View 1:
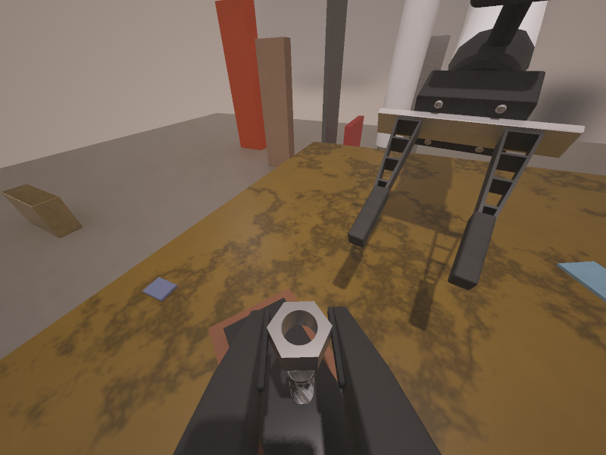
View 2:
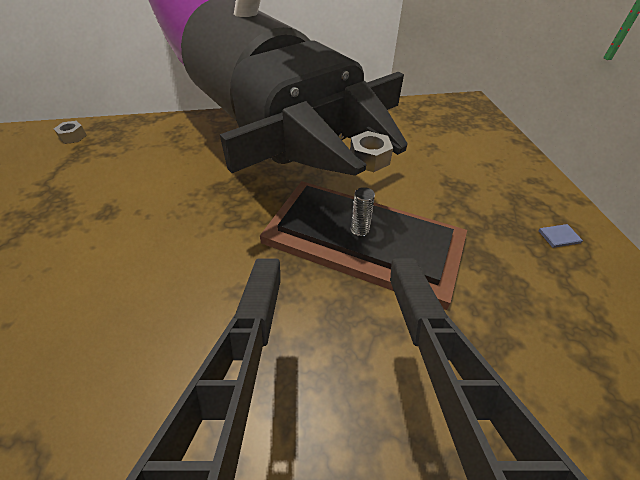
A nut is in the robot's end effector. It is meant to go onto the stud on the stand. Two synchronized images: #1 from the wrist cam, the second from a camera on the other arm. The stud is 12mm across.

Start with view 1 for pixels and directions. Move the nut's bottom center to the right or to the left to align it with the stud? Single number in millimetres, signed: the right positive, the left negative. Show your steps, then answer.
Bottom at (300, 341), stud at (301, 367)
Gap along the axis ≈ 23.0 mm
Pushed straight on, it lands at (301, 366)
Its miss has a component of 0.0 px to the right
Scale that way ≈ 2.33 px/mm
Offset = 0.0 / 2.33 = 0.0 mm
=> 0.0
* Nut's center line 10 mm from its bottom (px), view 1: (299, 326)
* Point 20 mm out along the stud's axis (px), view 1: (300, 345)
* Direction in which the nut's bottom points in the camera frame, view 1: [0.03, 0.79, 0.61]
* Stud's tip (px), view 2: (364, 193)
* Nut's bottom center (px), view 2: (369, 159)
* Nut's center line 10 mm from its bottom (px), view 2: (371, 143)
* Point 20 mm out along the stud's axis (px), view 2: (368, 164)
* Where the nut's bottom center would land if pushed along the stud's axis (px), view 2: (364, 193)
